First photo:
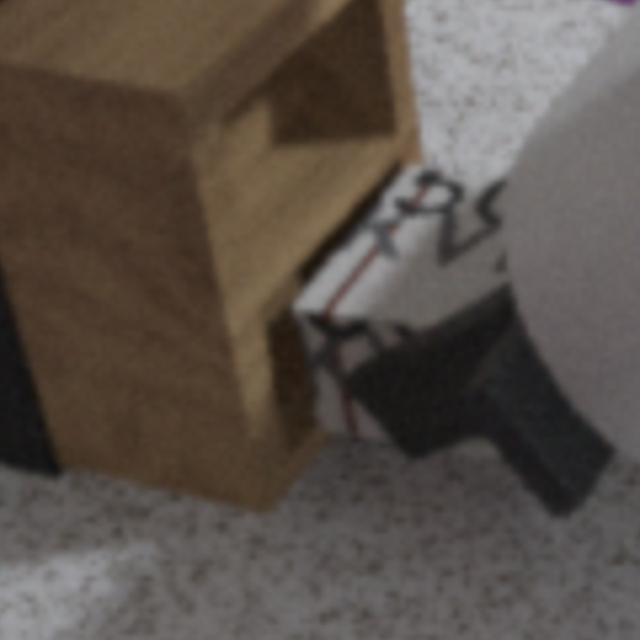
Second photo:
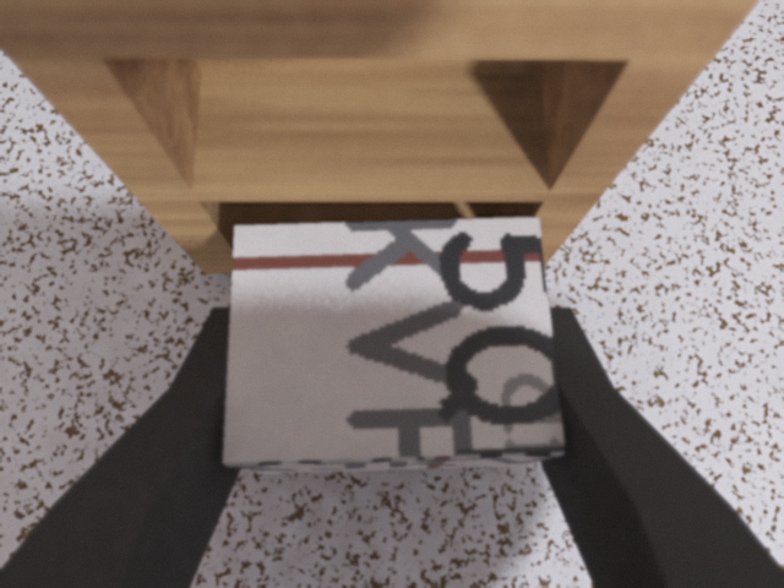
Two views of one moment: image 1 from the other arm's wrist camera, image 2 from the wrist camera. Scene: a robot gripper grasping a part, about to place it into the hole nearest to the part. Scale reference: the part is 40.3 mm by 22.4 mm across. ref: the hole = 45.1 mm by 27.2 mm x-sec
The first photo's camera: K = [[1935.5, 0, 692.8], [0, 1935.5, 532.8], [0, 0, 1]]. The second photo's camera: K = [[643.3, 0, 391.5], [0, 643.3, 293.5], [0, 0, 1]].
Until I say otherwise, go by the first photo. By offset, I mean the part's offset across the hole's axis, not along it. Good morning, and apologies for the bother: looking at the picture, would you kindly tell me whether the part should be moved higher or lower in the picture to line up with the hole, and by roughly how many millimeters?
Lower, by 2 mm

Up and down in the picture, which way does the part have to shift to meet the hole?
Down

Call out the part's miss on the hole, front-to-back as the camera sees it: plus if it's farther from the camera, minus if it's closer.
+1 mm

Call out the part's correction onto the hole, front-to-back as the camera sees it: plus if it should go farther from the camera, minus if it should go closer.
-1 mm

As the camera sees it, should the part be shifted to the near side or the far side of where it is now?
the near side

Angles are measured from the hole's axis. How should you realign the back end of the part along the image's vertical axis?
Tilt it down
